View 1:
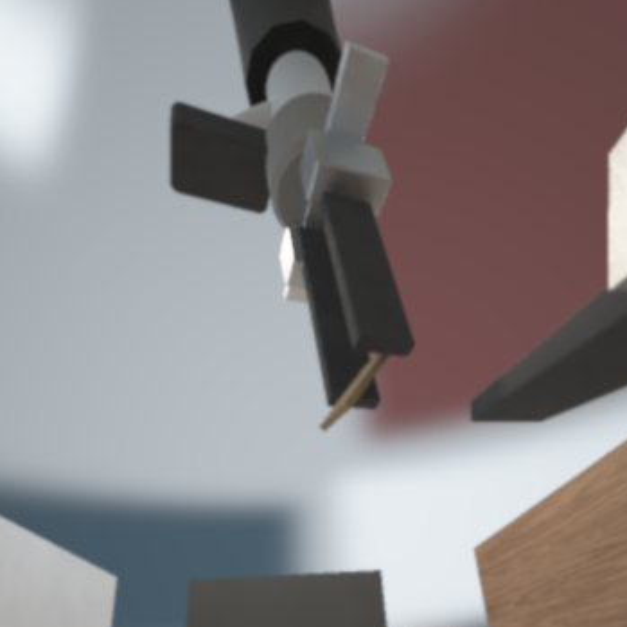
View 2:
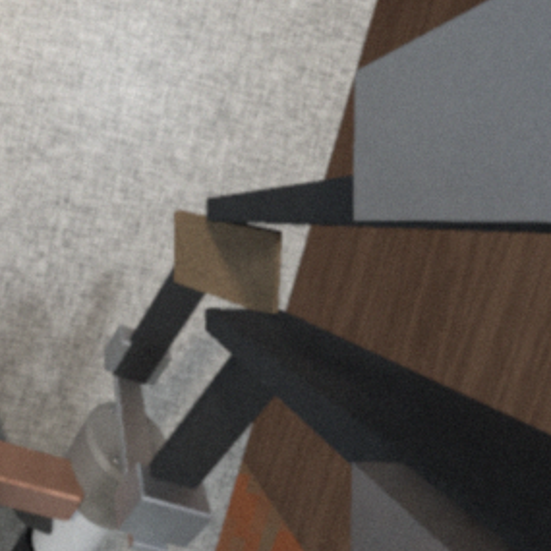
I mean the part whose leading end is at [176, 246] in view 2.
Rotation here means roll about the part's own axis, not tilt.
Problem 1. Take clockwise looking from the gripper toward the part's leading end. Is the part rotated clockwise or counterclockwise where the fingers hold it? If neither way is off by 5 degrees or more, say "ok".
Counterclockwise
